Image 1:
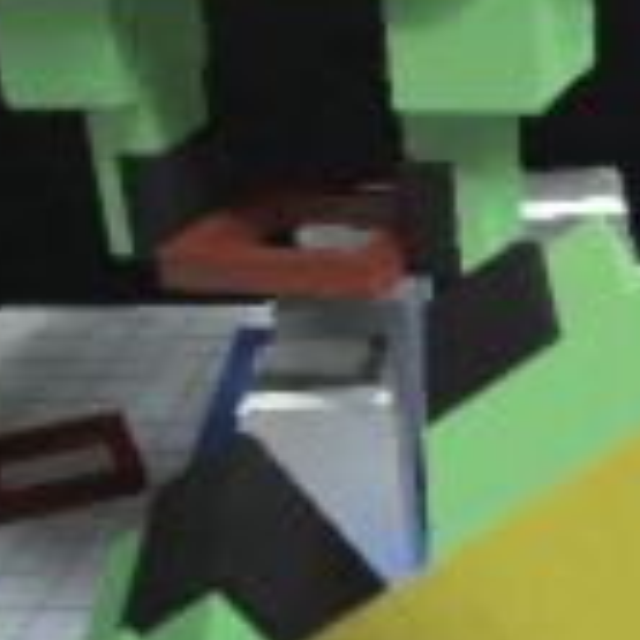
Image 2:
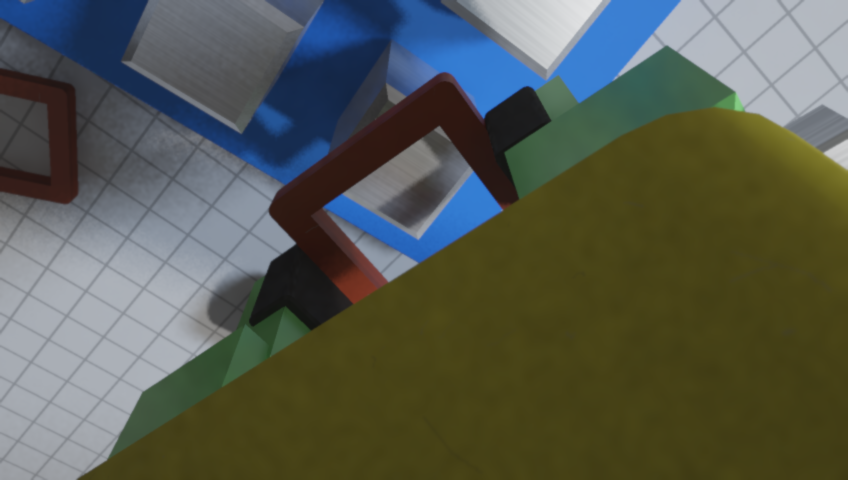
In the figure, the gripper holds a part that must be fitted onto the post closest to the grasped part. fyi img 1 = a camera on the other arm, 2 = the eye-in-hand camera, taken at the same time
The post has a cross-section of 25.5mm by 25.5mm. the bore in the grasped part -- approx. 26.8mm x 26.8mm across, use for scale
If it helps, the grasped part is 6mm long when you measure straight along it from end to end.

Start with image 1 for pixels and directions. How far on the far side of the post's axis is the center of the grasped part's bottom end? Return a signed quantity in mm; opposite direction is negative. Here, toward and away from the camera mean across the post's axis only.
-3.2
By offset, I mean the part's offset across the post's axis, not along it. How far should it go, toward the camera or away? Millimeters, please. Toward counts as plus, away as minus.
-3.2 mm
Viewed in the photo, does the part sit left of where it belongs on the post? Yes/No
No
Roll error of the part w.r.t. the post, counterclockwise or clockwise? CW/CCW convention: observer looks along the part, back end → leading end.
Clockwise
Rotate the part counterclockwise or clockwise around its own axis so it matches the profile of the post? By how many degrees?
19 degrees counterclockwise
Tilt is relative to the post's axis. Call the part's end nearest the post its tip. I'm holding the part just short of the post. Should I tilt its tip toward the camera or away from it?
Away from the camera.
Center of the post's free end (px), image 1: [320, 363]
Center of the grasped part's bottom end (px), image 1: [317, 254]
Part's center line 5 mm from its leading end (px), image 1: [313, 224]
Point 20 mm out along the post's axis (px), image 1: [306, 251]
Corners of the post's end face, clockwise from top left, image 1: [266, 342], [387, 334], [379, 386], [249, 394]
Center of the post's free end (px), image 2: [403, 170]
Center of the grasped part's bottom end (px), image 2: [421, 216]
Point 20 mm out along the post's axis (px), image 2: [401, 215]
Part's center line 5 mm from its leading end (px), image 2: [421, 229]
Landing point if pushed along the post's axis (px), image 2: [420, 169]
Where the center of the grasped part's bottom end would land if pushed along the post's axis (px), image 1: [332, 369]
